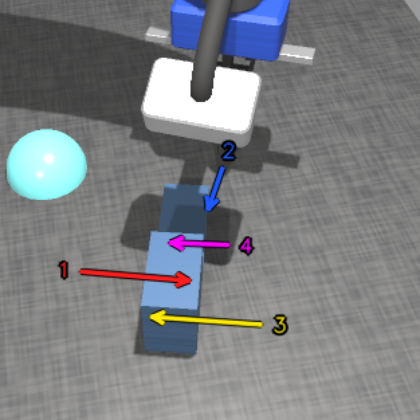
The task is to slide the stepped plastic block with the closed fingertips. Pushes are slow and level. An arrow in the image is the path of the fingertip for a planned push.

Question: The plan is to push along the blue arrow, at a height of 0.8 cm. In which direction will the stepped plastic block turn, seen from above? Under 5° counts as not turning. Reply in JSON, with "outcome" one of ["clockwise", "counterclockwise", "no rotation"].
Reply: {"outcome": "no rotation"}
